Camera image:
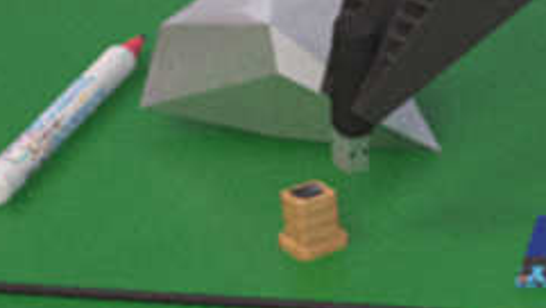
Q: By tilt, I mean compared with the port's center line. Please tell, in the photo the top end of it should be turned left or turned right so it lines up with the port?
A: left

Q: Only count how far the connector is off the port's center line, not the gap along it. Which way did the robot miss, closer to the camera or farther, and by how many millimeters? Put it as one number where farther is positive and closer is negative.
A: +2 mm

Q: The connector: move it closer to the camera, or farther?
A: Closer

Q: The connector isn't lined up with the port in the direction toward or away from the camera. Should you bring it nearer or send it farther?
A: Nearer

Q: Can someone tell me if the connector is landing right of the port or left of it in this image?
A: It's landing right of it.

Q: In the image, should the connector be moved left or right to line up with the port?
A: Left

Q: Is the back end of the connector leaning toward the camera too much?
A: Yes

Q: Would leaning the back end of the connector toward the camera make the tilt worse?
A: Yes
